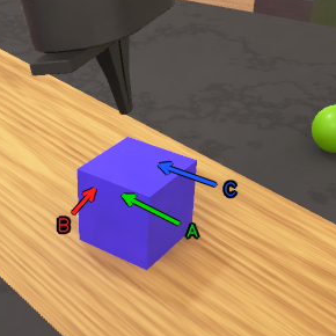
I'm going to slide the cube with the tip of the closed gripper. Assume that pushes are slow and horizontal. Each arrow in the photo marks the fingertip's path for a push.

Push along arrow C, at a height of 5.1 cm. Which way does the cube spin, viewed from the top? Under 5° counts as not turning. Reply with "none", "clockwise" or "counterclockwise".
counterclockwise
